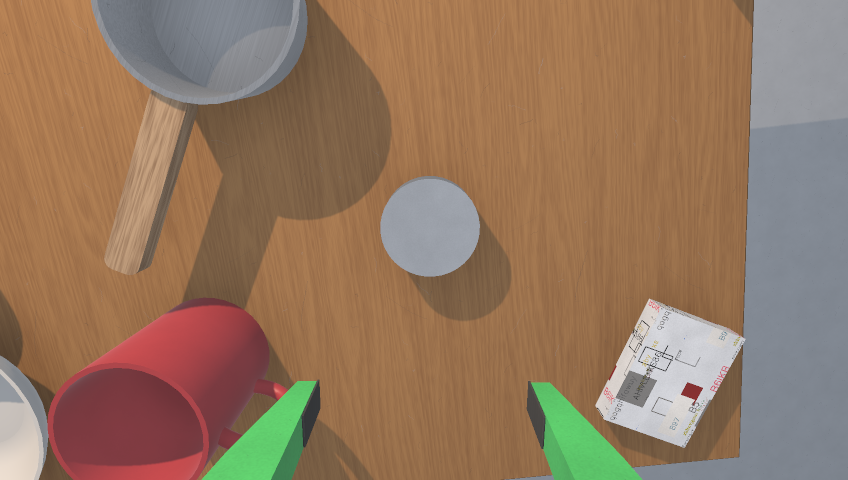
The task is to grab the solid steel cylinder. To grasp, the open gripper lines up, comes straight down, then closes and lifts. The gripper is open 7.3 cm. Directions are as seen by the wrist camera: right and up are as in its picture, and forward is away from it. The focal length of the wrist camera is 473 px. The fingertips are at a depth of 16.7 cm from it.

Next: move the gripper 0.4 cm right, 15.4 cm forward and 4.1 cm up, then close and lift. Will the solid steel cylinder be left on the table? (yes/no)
yes
